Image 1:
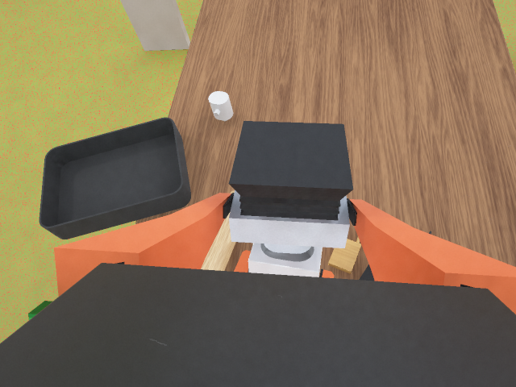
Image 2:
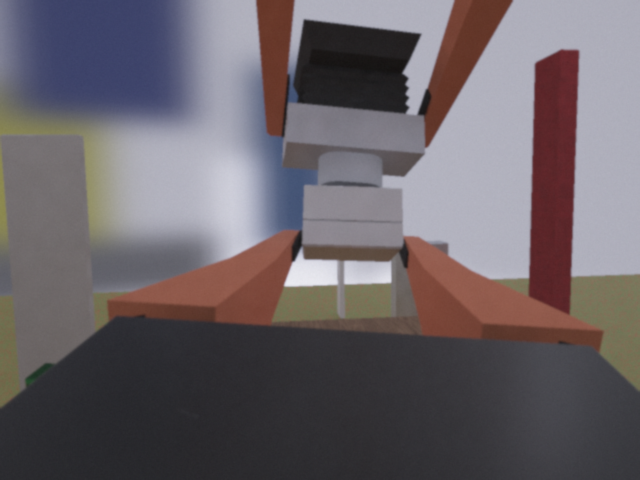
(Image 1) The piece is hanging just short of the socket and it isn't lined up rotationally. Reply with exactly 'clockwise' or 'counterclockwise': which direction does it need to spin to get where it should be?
clockwise
